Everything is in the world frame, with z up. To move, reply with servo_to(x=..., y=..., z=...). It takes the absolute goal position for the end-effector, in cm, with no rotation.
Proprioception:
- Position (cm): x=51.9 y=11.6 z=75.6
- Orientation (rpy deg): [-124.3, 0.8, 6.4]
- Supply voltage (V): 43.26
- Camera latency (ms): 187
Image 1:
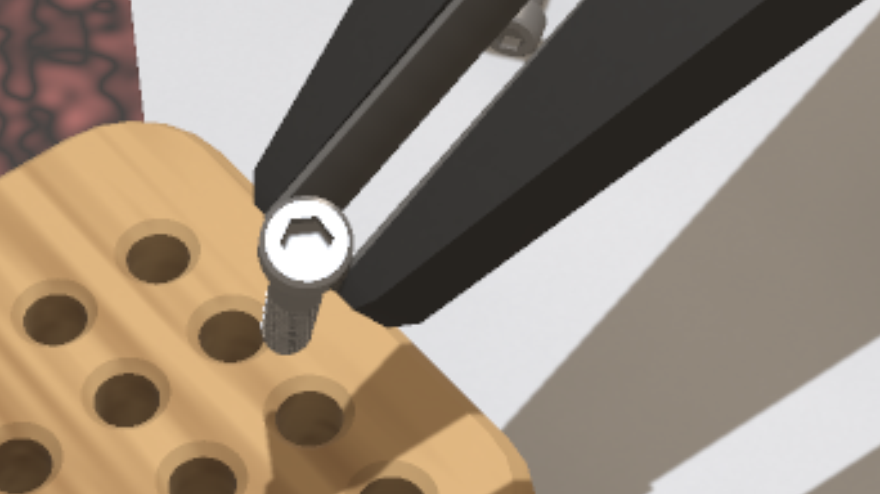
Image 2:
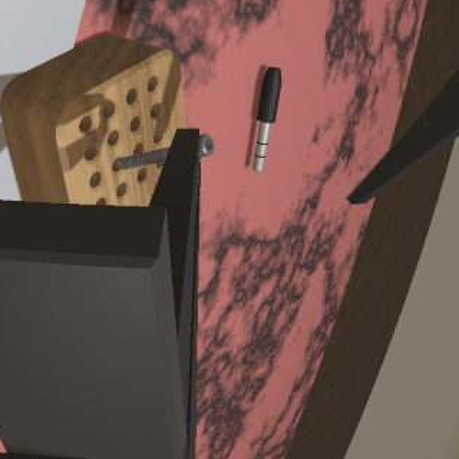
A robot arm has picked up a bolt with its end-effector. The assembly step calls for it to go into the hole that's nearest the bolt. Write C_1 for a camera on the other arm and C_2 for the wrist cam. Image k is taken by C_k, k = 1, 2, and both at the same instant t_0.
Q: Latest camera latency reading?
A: 187 ms
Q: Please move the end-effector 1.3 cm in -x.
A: servo_to(x=50.6, y=11.6, z=75.6)
